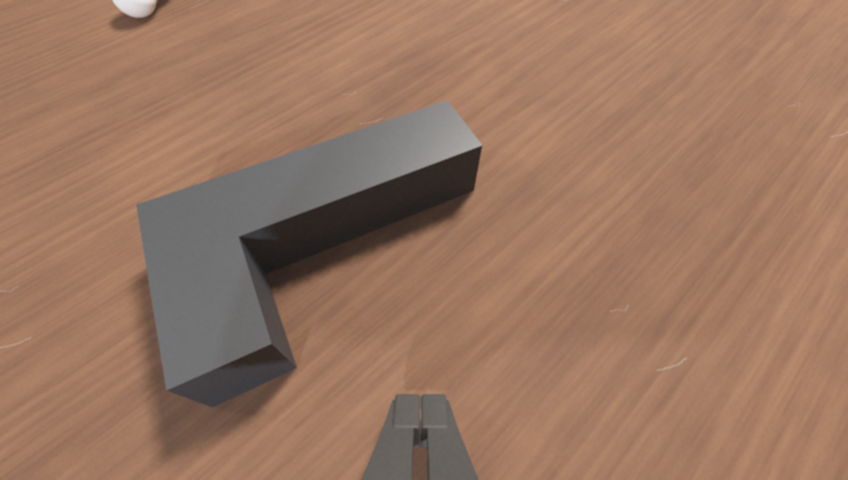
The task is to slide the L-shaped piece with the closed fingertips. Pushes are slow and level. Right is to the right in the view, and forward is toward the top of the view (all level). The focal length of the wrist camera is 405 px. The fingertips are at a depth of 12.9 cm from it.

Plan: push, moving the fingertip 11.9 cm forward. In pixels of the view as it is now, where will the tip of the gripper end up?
(421, 135)

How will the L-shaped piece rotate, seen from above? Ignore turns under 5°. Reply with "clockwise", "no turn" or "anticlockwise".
anticlockwise

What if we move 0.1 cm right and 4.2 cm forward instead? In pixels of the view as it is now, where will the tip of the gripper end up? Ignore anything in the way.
(424, 284)

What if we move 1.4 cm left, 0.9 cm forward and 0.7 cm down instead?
(380, 377)

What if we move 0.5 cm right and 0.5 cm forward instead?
(436, 387)
